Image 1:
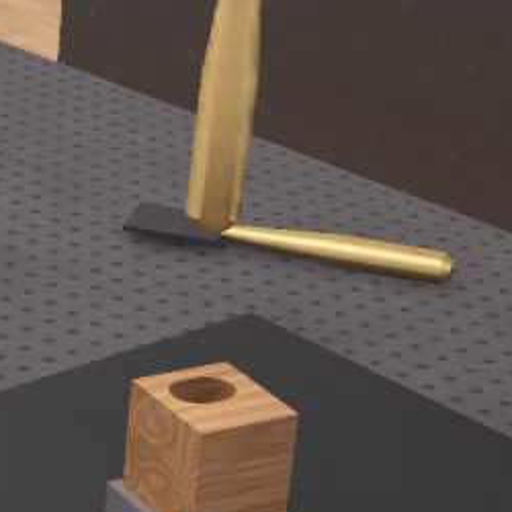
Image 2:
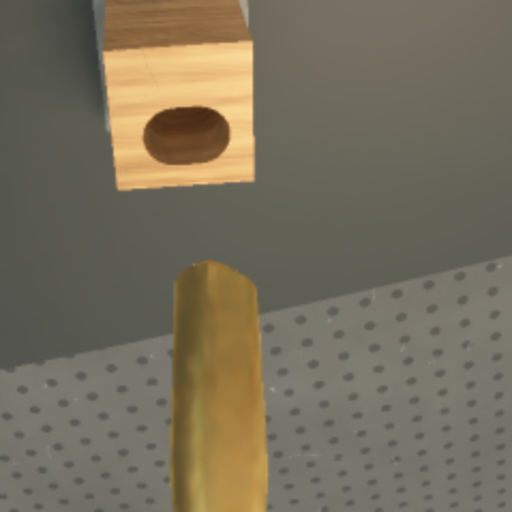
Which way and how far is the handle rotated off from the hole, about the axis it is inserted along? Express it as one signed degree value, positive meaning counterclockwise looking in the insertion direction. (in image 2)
-28°
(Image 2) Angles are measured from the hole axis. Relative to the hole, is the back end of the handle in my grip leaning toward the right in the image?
No
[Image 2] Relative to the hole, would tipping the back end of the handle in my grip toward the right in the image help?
Yes
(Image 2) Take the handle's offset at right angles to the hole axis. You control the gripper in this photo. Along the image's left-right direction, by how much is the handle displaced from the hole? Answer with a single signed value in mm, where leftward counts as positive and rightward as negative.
-2.3 mm
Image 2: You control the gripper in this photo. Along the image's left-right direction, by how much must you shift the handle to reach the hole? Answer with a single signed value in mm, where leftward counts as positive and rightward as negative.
+2.3 mm
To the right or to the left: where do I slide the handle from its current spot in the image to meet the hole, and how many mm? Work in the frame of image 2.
To the left, 2.3 mm
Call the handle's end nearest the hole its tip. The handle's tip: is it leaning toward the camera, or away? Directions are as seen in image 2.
toward
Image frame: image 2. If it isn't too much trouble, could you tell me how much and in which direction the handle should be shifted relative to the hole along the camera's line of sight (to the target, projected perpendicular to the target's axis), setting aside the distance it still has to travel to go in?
1.1 mm toward the camera
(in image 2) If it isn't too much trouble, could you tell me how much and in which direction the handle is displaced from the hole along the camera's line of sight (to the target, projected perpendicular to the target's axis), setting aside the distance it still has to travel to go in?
1.1 mm away from the camera
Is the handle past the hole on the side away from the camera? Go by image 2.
Yes
